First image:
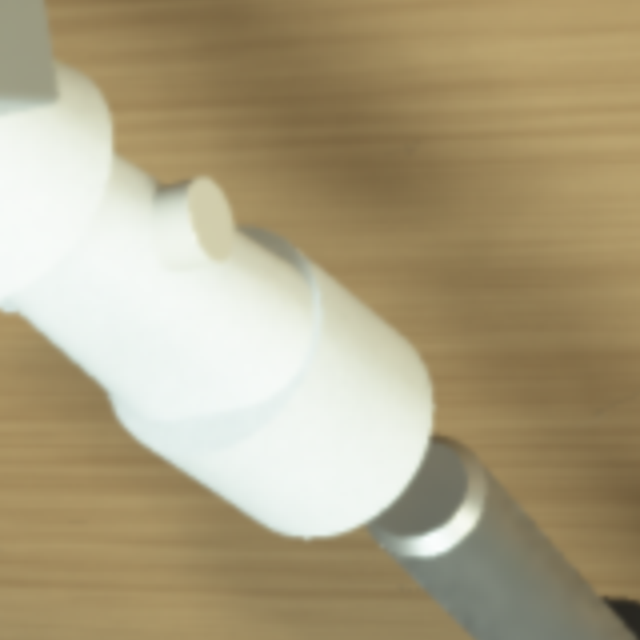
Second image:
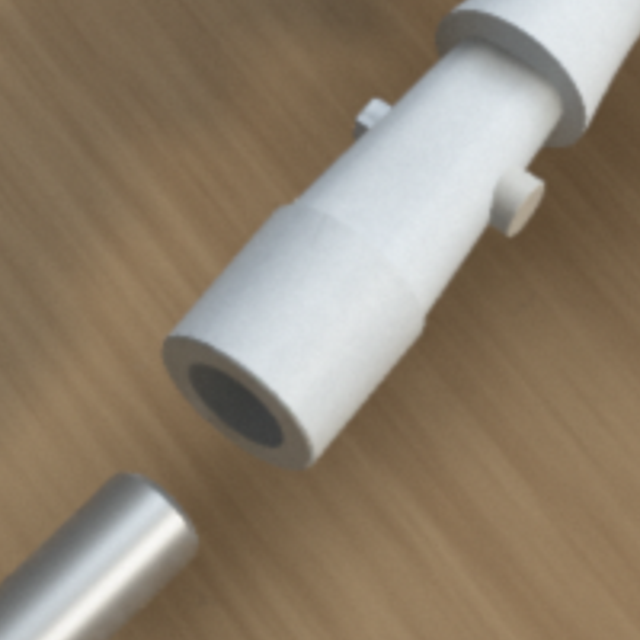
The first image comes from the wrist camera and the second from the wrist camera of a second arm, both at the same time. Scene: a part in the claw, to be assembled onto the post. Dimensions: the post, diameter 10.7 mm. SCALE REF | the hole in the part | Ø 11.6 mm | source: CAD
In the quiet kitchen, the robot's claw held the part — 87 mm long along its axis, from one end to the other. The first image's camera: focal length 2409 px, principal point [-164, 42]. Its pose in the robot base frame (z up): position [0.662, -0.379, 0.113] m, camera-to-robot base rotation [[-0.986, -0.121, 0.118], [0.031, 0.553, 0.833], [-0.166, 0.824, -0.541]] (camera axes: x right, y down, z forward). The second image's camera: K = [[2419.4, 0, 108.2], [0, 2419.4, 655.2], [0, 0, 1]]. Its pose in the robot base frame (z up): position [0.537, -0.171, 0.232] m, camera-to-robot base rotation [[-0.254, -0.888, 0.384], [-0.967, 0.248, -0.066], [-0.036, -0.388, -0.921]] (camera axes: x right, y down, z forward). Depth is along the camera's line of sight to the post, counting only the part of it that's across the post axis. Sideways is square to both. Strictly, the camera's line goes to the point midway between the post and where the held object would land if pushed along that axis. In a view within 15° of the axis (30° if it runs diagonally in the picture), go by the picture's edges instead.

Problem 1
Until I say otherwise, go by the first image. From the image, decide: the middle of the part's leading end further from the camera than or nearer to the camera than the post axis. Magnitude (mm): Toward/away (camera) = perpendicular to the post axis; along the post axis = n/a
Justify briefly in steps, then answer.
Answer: The first image: leading end at [327, 425], post at [417, 489]
The second image: leading end at [235, 405], post at [162, 508]
Let g be the gap along the axis, d the offset away from the first image's camera, and s the offset to the right in the first image
s ≈ -1.7 mm
In the first image it looks 8.0 mm out along the axis: 0.54 g + 0.84 d + 0.01 s = 8.0
In the second image it looks 11.7 mm out along the axis: 0.95 g - 0.29 d - 0.12 s = 11.7
Solving: g = 12.6 mm, d = 1.5 mm
Answer: Further, 1.5 mm
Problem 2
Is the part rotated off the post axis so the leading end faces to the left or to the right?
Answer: Right
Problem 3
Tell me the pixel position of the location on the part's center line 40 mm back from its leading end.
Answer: [36, 208]
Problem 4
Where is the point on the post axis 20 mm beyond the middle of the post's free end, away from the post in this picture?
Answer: [314, 379]
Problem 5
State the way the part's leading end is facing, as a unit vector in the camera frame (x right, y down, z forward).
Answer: [0.62, 0.47, 0.63]
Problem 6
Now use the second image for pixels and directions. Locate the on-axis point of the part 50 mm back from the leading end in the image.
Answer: [542, 41]
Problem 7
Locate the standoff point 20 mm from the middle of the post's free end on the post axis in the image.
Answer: [306, 369]
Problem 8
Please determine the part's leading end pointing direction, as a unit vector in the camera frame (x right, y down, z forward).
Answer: [-0.62, 0.75, -0.23]
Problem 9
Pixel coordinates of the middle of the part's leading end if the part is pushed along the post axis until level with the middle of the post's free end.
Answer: [144, 492]
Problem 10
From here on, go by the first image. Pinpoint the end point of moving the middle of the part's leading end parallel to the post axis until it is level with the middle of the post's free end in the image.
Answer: [390, 492]
